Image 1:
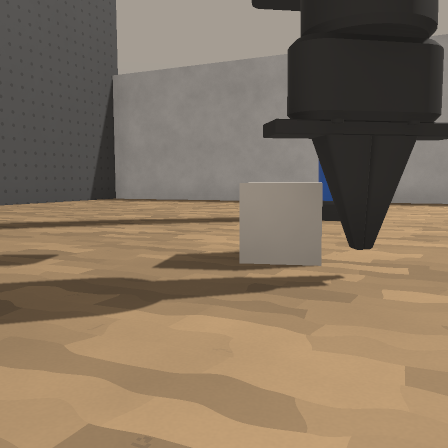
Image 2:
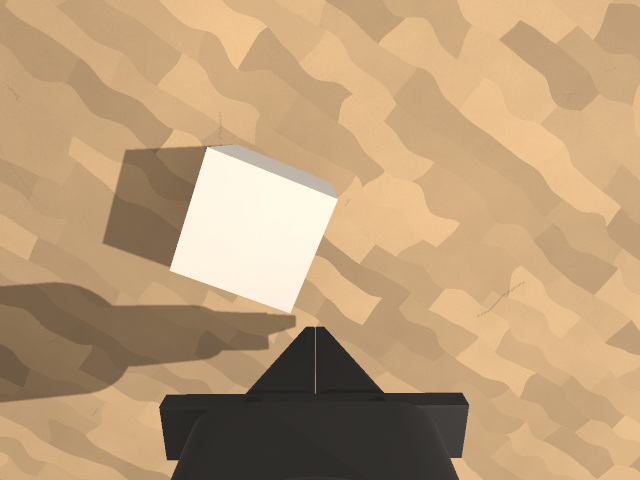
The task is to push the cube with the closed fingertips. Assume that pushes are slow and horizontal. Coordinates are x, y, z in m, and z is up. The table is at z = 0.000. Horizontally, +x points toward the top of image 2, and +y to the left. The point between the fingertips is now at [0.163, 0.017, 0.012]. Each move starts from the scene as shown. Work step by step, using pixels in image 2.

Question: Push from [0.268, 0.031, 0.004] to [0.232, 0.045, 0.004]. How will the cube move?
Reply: Center of mass: [261, 221]
Path: [277, 68] to [243, 168]
Looking along the push, its line passes 0.015 m right of the center of mass.
Pushing on the right turns it counterclockwise.
Answer: It slides, and turns counterclockwise by about 25° (seen from above).

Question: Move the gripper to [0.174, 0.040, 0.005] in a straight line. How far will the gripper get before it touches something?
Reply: Path of the gripper's tip: [315, 332] to [263, 302]
Height above the table: 0.012 m to 0.005 m
Nothing is in the way.
Answer: All the way

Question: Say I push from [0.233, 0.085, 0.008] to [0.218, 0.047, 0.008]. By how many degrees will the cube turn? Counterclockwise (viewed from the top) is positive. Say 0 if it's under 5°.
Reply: Center of mass: [261, 221]
Path: [137, 166] to [239, 205]
The line of the push goes through the center of mass.
That leaves almost no lever to turn it.
Answer: 0
